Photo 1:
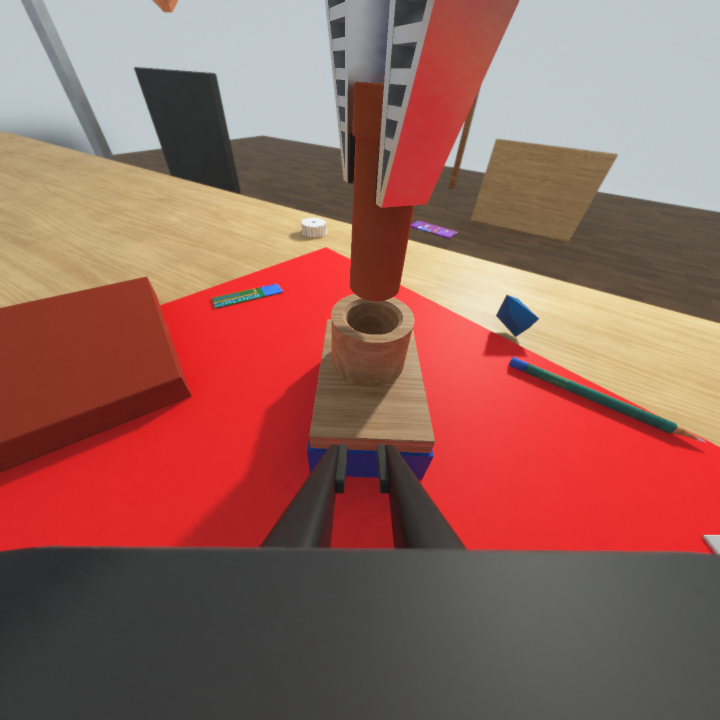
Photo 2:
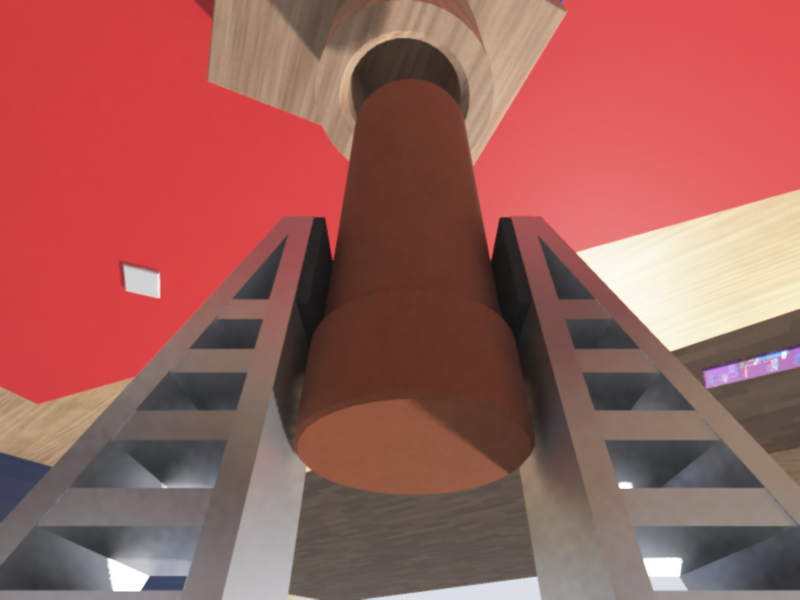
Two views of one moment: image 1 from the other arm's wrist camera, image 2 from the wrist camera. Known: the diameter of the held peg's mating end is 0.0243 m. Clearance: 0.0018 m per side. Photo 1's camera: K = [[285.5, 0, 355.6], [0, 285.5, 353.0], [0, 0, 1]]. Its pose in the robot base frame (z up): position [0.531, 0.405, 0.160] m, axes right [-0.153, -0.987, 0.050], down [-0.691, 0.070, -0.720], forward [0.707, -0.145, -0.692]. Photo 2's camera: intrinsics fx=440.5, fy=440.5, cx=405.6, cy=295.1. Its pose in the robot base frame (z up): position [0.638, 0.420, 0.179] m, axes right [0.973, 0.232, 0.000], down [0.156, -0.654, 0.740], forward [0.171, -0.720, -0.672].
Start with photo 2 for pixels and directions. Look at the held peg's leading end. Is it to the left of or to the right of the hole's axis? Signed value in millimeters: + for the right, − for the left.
1.3
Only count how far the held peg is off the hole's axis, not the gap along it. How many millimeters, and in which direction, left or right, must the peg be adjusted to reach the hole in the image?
1.3 mm, left
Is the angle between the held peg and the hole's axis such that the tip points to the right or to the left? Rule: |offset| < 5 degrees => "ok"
ok
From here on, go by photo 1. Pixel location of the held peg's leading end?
(374, 289)
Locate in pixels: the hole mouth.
(372, 315)
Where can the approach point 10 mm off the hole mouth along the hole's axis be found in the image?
(374, 298)
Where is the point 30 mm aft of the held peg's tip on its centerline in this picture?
(380, 227)
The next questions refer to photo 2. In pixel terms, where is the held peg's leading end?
(410, 131)
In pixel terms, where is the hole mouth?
(404, 103)
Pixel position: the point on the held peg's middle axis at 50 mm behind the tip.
(412, 298)
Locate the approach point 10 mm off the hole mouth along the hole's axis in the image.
(404, 122)
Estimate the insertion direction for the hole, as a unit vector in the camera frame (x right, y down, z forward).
[0.00, -0.74, 0.67]
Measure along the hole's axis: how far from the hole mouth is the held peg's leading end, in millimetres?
14.3 mm
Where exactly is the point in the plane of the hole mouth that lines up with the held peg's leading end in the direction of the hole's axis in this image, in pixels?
(409, 102)
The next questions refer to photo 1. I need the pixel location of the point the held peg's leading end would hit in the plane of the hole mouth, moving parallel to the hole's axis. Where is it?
(371, 313)
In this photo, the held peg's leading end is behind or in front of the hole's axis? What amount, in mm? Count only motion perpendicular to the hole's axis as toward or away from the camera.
Behind, 1.1 mm
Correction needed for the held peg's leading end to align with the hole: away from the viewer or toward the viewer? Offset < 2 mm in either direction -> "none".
none
